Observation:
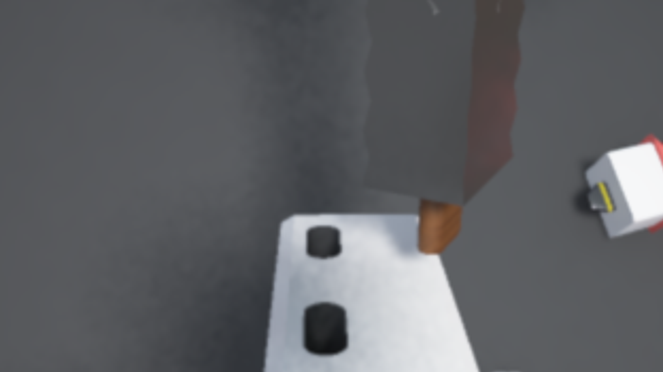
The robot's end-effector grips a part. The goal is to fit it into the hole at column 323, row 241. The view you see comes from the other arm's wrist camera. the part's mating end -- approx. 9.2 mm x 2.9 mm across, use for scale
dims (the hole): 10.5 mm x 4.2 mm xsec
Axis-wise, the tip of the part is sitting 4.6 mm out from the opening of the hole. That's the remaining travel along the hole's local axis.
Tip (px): [439, 240]
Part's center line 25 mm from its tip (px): [451, 27]
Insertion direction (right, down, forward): [-0.01, 0.90, 0.44]
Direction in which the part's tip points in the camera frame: [-0.01, 0.90, 0.44]
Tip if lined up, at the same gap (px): [323, 209]
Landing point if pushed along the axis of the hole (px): [436, 275]
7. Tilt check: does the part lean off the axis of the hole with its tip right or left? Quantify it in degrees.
0 degrees
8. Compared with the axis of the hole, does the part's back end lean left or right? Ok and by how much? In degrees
0 degrees
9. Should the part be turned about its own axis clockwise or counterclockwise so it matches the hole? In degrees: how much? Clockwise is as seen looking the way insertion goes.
Counterclockwise, 29 degrees
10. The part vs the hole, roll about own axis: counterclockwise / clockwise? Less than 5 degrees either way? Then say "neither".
Clockwise
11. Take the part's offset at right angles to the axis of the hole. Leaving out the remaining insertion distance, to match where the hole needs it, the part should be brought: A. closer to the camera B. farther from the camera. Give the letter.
B
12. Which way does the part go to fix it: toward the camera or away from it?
Away from the camera, 9.1 mm.
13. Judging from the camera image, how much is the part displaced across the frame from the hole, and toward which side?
14.4 mm toward the right
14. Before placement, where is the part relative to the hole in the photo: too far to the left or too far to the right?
It's too far to the right.
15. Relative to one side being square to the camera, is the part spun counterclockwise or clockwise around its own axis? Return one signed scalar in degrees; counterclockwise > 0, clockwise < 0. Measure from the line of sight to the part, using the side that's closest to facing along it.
-19
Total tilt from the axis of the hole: 0 degrees
